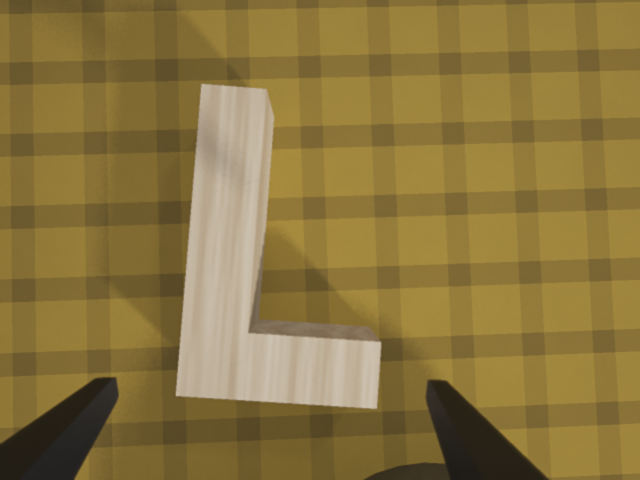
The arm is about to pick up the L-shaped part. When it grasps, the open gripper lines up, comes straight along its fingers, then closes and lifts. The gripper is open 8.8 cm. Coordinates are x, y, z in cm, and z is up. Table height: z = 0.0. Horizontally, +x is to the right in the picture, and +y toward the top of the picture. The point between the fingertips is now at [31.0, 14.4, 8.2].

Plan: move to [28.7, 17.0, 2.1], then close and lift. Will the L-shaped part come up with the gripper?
Yes.

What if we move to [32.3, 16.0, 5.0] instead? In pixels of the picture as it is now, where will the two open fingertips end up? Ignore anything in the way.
[195, 315] and [435, 317]

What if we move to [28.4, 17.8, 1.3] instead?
[131, 263] and [325, 266]

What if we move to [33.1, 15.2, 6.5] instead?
[207, 344] and [475, 347]

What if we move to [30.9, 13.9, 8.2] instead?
[115, 404] and [424, 406]

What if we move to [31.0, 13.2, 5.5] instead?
[153, 396] and [404, 398]

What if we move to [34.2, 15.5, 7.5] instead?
[237, 342] and [523, 345]

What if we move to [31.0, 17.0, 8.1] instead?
[121, 294] and [424, 297]

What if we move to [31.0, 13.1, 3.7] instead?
[171, 384] and [394, 385]
